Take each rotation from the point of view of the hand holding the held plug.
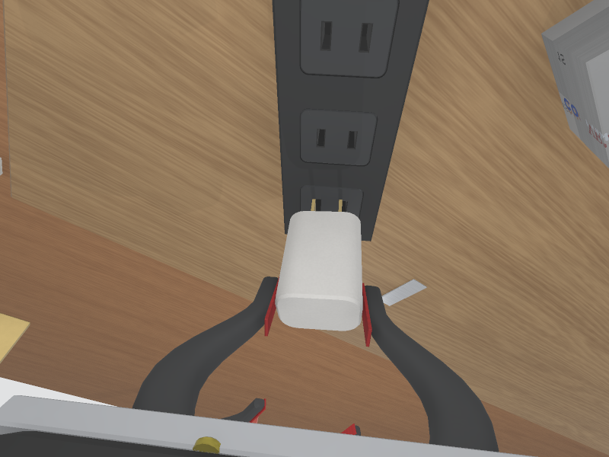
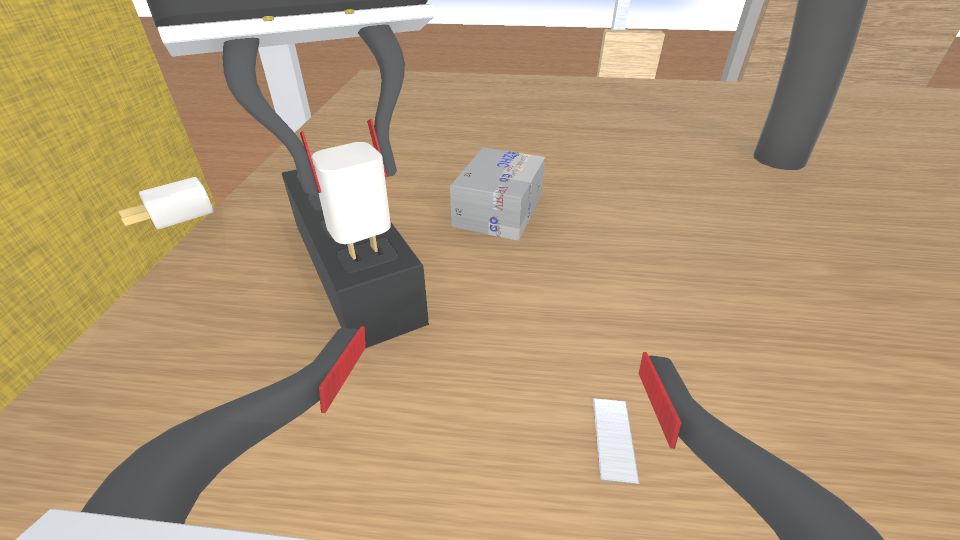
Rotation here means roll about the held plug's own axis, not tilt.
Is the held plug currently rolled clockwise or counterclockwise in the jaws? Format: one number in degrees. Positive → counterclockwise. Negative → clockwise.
4
